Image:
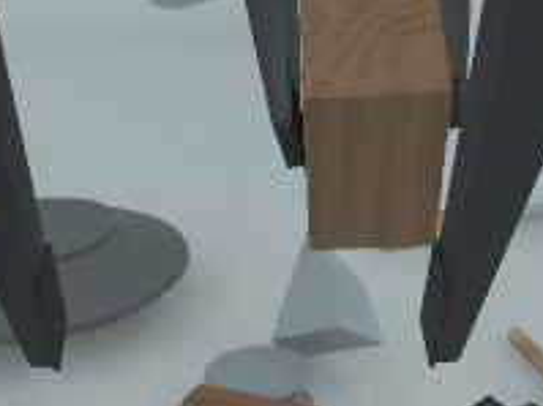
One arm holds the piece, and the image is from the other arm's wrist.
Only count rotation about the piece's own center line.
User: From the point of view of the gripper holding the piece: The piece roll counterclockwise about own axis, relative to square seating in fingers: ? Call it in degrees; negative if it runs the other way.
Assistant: +13
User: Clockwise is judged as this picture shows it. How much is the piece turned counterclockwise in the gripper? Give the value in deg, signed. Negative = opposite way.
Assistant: -13
